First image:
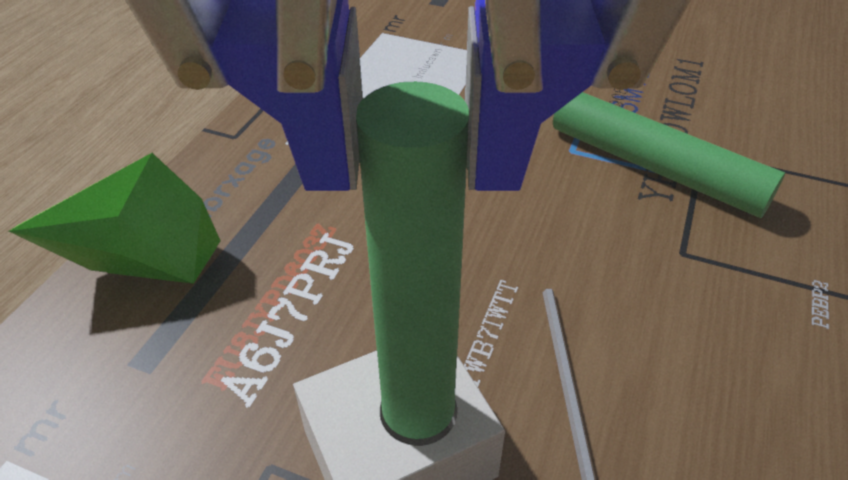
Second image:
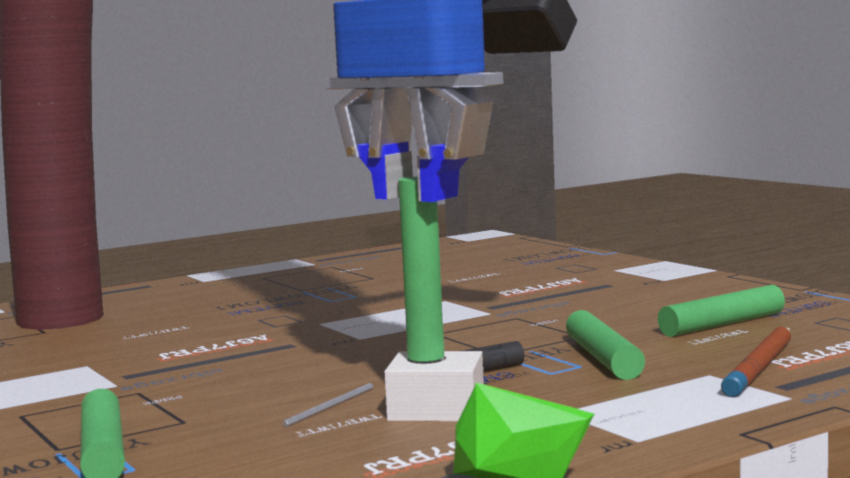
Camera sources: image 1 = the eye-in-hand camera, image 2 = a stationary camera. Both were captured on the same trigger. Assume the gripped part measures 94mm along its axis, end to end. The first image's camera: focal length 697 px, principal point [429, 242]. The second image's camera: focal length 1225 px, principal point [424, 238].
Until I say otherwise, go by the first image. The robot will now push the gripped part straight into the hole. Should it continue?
Yes. It's lined up and straight, so slide it straight in.
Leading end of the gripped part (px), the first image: [418, 405]
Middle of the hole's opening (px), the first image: [418, 410]
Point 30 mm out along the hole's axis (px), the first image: [416, 342]
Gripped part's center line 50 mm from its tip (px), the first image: [415, 281]
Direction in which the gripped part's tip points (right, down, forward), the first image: [0.00, 0.70, 0.71]
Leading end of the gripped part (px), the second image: [425, 356]
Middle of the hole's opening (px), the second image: [426, 358]
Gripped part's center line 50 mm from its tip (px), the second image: [421, 262]
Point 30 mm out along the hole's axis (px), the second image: [423, 302]
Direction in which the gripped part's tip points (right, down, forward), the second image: [0.05, 0.99, 0.16]
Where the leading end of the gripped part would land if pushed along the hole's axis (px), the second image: [426, 359]
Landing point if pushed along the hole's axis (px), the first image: [418, 408]

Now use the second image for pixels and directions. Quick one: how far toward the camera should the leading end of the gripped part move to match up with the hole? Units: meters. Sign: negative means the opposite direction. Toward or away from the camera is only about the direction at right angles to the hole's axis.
-0.0004
